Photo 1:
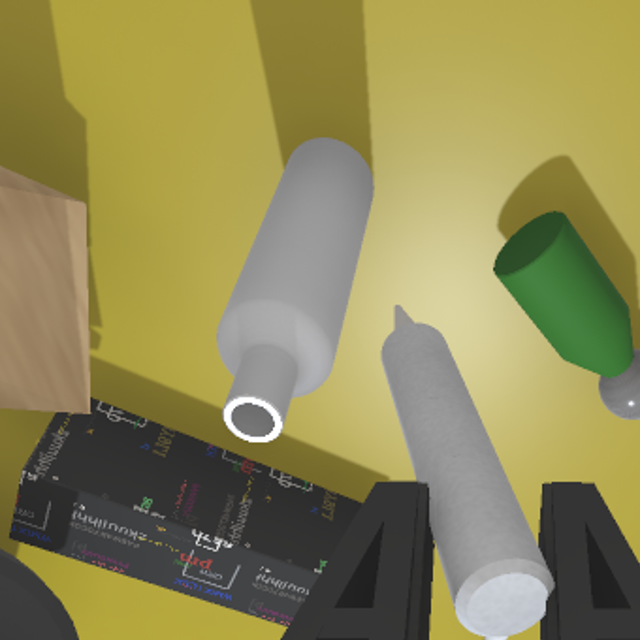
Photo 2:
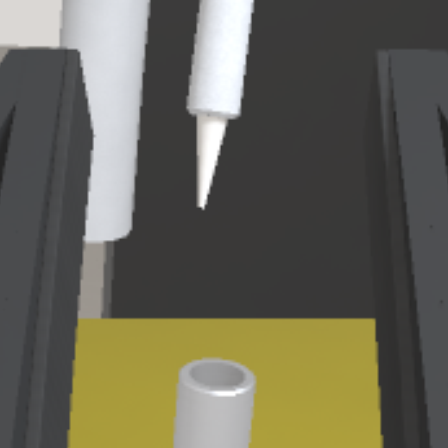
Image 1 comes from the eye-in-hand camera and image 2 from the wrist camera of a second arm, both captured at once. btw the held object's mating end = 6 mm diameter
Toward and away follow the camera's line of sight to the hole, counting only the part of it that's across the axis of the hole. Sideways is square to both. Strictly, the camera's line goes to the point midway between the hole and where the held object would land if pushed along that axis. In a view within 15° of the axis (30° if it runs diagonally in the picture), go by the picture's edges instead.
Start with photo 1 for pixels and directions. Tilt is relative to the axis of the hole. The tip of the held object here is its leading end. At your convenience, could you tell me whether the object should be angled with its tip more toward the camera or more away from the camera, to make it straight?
Toward

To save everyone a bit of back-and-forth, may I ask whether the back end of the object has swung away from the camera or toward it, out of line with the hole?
Toward

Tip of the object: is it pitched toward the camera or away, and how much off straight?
Away, 13°

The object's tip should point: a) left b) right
b

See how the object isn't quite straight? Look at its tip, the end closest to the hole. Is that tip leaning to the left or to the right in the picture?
Left

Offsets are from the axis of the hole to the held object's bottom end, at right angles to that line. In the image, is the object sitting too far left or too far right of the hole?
Right

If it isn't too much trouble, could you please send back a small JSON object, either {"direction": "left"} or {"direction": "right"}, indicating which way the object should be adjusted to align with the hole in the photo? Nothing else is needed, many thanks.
{"direction": "left"}

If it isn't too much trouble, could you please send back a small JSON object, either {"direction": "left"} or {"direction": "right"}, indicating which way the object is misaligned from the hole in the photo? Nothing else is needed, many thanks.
{"direction": "right"}

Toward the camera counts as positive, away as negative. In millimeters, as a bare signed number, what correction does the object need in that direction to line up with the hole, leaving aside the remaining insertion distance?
-42.9

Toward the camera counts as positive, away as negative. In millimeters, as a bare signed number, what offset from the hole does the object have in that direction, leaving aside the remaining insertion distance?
42.9
